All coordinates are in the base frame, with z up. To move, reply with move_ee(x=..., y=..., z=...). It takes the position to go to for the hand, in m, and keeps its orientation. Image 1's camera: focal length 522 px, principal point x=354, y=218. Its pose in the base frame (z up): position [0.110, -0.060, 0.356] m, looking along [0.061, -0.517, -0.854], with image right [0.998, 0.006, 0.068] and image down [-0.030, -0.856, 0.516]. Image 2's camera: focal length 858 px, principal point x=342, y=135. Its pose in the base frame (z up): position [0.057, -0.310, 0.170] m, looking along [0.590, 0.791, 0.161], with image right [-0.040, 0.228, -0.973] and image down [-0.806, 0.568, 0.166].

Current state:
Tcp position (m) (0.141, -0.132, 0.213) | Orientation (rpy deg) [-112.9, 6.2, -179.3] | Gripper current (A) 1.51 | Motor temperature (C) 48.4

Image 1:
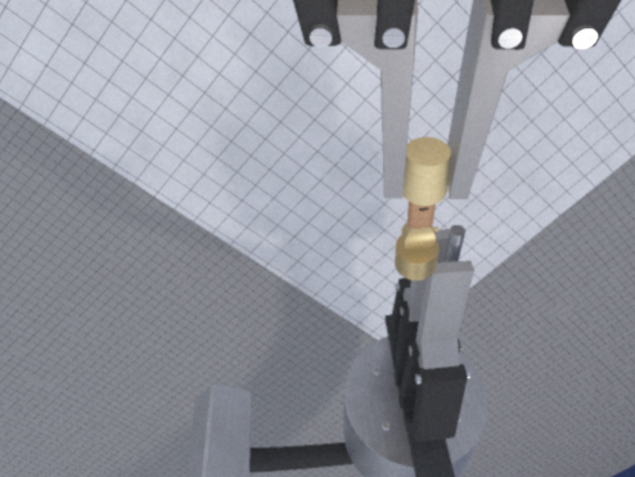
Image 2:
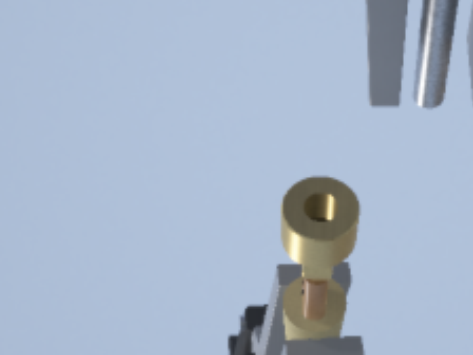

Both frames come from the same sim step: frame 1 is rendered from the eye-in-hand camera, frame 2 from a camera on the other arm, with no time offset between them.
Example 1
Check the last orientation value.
[-112.9, 6.2, -179.3]
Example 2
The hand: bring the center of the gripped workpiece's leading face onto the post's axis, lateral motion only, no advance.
move_ee(x=0.162, y=-0.127, z=0.191)
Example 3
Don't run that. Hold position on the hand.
move_ee(x=0.141, y=-0.132, z=0.213)
